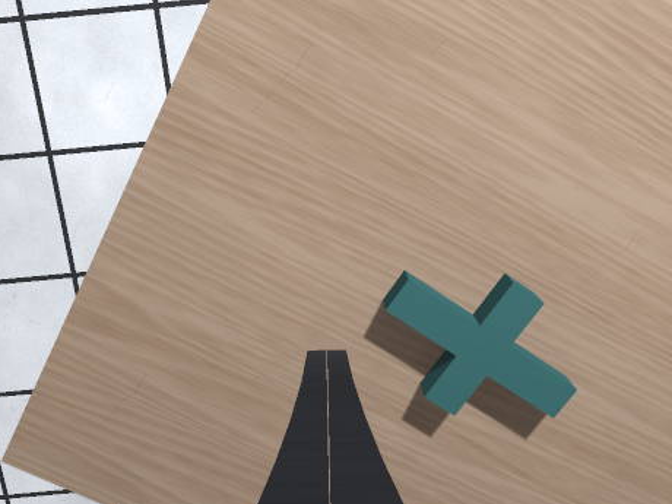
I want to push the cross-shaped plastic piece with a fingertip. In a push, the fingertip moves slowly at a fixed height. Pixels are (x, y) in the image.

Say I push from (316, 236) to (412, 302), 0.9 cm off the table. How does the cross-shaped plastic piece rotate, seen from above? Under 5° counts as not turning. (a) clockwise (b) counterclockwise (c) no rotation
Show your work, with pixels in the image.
In the image, it goes mostly right.
The center of mass is at (479, 344).
The push's line passes through the center of mass.
Pushing right, through the center of mass, slides it with almost no turn.
Answer: c
